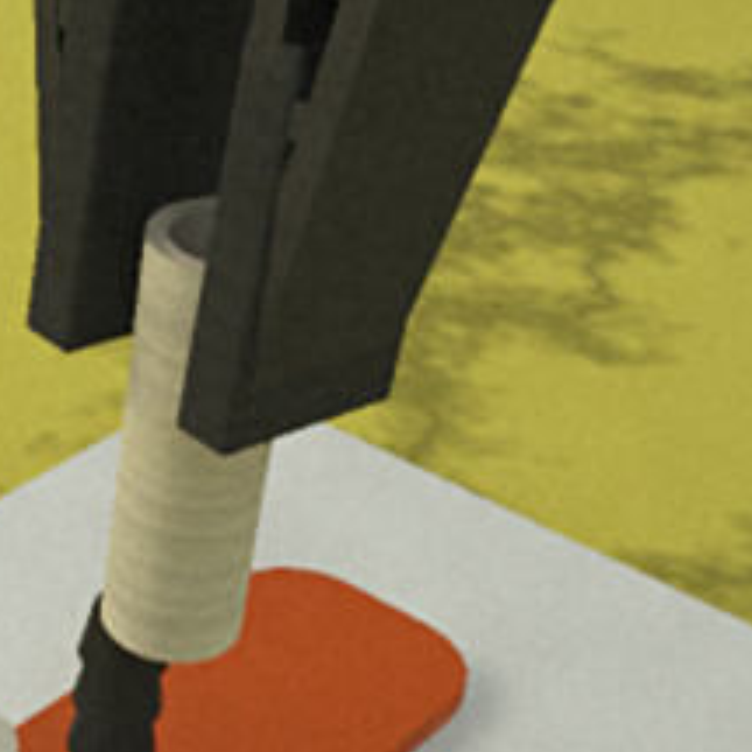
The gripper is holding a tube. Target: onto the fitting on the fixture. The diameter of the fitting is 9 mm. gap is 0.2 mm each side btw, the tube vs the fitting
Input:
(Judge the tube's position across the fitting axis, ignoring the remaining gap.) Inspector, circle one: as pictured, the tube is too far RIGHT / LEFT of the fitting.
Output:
Right
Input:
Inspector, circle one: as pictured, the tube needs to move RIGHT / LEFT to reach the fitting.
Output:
Left
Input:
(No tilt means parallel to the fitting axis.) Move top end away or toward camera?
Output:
away
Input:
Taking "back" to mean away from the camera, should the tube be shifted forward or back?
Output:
back
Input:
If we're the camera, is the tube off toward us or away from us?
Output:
toward us
